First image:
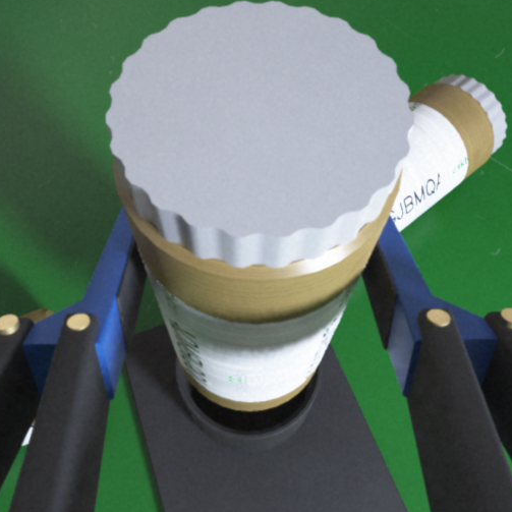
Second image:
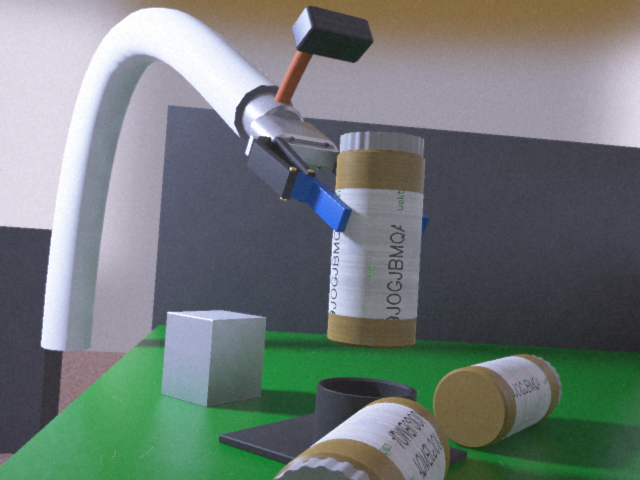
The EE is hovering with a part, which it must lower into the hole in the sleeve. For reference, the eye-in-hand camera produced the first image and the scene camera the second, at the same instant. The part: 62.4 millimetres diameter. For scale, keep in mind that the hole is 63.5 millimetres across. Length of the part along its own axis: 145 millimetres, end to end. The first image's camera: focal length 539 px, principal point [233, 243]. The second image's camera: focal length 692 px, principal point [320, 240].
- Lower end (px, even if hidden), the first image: [248, 337]
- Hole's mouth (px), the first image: [248, 361]
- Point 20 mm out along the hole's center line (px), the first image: [248, 349]
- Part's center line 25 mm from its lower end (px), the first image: [249, 317]
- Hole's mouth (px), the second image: [366, 386]
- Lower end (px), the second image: [370, 342]
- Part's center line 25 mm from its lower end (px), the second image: [372, 307]
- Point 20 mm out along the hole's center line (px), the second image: [368, 358]
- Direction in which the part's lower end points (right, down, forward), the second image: [-0.06, 1.00, -0.01]
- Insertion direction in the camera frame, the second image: [-0.07, 1.00, -0.01]
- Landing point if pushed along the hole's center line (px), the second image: [367, 387]
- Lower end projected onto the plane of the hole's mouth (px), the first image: [248, 358]
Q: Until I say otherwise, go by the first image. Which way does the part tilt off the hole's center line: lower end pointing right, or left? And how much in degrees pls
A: Left, 1°
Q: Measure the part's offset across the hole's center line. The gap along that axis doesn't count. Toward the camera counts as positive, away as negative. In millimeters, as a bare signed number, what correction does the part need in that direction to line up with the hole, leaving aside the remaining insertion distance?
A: 1.7
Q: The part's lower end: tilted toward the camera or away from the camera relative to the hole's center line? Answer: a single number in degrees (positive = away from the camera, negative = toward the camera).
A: 0
